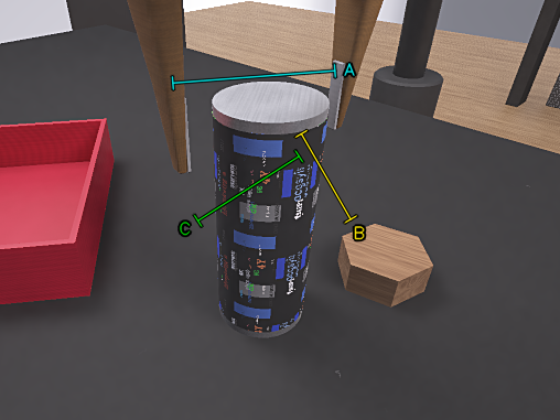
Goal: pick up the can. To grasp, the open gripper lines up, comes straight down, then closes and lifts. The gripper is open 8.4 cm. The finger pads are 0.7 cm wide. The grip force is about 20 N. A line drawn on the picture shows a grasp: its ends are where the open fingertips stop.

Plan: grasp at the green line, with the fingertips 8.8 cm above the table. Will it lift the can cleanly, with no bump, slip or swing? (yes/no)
yes
